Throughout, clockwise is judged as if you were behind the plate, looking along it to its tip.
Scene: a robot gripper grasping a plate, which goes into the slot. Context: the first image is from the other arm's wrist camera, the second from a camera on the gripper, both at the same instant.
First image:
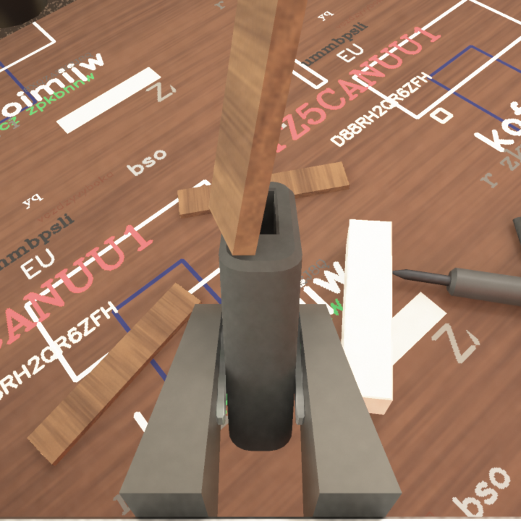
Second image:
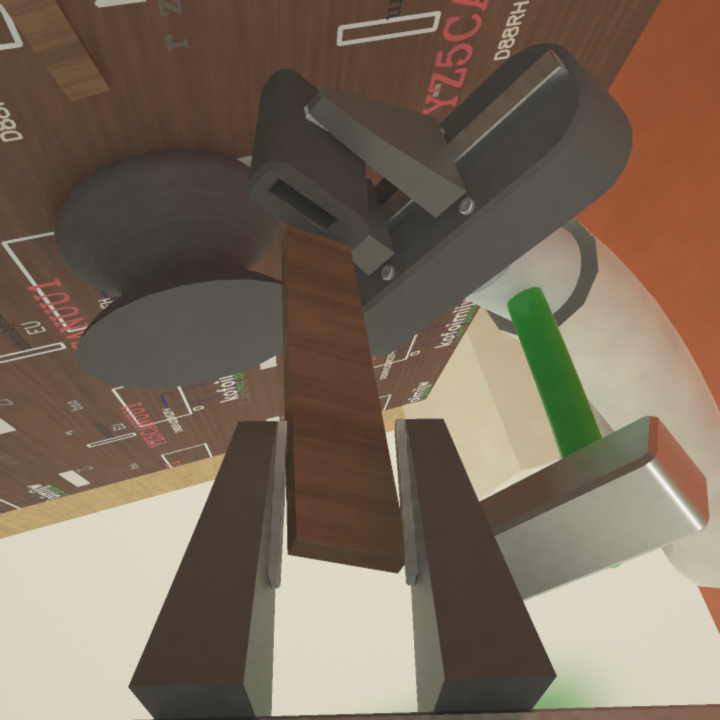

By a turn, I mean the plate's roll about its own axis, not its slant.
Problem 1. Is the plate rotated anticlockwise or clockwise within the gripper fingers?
clockwise
